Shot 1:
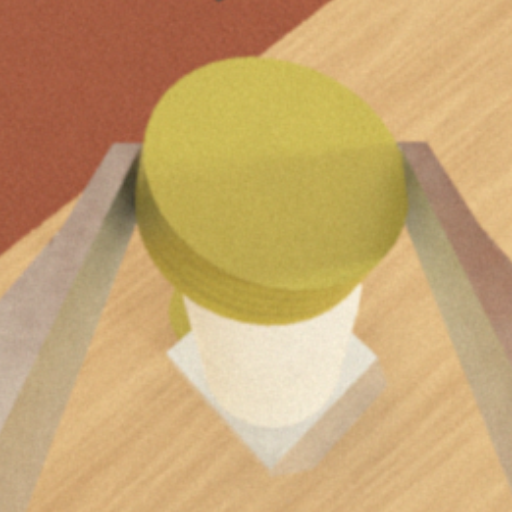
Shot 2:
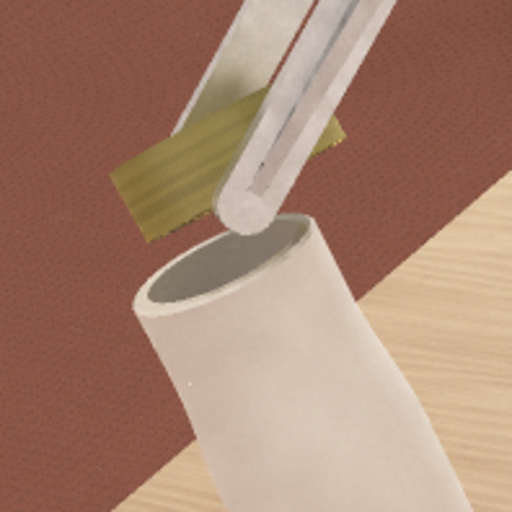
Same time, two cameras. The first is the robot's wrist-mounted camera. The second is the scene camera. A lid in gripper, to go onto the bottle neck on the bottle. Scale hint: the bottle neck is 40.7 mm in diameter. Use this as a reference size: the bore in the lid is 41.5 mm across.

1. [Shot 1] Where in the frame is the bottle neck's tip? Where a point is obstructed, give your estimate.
[271, 187]
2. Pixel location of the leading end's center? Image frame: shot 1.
[258, 207]
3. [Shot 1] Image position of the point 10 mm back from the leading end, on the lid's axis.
[272, 178]
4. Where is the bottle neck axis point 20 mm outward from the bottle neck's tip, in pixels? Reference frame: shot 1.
[271, 129]
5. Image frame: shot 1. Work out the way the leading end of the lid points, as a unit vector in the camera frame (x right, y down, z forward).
[-0.24, 0.54, 0.80]
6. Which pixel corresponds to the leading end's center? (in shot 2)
[248, 191]
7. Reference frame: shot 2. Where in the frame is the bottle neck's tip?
[222, 260]
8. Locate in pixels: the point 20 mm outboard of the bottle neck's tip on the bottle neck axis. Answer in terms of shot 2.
[177, 173]
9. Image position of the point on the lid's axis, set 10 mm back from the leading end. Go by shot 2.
[223, 146]
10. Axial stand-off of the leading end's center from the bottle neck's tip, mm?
10.8 mm
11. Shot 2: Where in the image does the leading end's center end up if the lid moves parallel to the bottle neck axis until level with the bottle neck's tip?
[271, 238]
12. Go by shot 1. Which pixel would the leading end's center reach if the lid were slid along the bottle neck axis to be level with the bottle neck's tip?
[259, 234]
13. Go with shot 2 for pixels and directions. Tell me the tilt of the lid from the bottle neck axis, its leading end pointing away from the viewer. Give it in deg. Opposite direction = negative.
-15
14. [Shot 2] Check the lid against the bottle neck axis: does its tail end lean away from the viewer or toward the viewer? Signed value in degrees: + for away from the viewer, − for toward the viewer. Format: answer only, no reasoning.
+15
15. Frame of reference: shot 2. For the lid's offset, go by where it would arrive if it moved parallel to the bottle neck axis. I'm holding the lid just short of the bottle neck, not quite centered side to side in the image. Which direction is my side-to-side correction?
Leftward.
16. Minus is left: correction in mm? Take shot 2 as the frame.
-11.0 mm
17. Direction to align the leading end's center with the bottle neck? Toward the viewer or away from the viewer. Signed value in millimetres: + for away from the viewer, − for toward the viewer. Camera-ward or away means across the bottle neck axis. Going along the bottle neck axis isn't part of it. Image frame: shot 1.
+10.8
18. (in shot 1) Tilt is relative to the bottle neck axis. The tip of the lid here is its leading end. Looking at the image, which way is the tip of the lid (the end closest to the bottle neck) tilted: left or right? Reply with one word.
left
